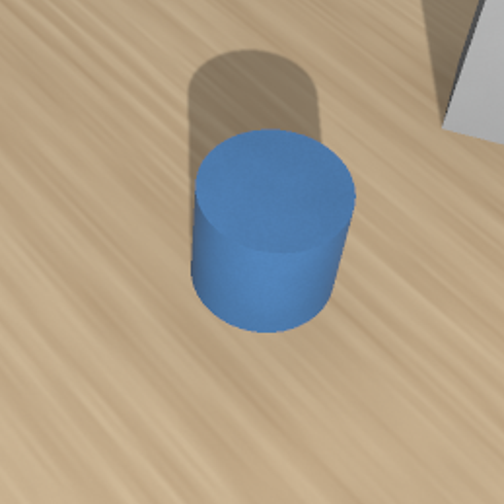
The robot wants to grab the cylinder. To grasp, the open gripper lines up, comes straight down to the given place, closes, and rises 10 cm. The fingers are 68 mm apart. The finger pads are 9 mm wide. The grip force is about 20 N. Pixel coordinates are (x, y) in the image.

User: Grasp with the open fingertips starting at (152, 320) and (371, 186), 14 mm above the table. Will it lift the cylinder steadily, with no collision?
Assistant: Yes
